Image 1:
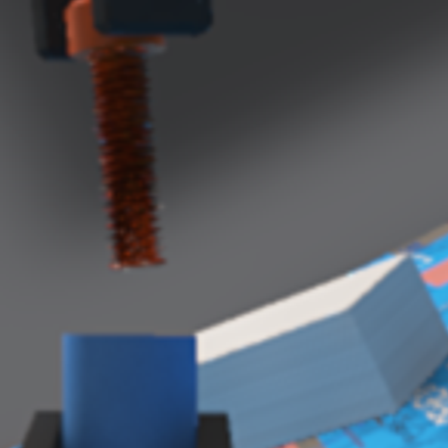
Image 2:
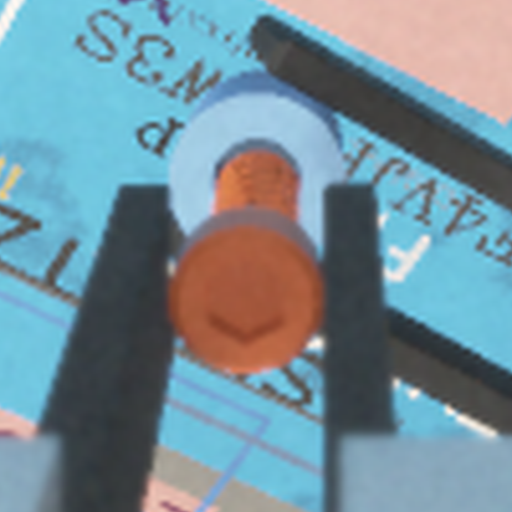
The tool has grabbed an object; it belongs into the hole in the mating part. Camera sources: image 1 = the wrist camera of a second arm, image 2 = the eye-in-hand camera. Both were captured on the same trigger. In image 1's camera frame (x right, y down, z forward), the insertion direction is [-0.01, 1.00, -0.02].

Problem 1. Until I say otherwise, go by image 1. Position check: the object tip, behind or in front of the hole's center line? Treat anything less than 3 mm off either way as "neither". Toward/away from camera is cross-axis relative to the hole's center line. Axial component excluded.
neither

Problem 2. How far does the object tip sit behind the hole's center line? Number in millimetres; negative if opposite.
0

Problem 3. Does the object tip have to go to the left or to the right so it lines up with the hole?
left

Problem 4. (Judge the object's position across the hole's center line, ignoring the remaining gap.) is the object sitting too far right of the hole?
yes

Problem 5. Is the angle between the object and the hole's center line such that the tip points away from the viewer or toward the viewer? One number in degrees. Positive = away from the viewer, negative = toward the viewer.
3

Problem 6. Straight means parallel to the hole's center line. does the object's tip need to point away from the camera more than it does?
no

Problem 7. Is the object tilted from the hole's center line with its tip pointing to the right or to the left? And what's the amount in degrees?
right, 6°

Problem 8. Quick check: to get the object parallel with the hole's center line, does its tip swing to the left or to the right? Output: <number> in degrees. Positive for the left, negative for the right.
6

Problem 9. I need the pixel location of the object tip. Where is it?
(137, 267)

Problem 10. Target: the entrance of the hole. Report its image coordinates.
(131, 335)

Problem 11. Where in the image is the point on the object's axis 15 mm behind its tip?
(127, 152)

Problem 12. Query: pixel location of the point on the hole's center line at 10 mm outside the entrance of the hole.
(131, 258)

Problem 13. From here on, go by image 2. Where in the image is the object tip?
(258, 188)

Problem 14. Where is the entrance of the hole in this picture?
(257, 182)

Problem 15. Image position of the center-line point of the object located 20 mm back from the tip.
(251, 250)

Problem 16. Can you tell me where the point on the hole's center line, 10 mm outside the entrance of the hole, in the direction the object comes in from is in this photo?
(254, 197)

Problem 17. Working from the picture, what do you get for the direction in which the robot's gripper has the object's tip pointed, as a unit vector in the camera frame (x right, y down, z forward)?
[-0.01, -0.23, 0.97]

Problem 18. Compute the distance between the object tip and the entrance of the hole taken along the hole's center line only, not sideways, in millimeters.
9 mm

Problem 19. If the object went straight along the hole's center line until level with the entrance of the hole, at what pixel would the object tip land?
(261, 175)

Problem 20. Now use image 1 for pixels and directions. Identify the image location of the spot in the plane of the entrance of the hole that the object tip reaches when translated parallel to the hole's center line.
(137, 335)
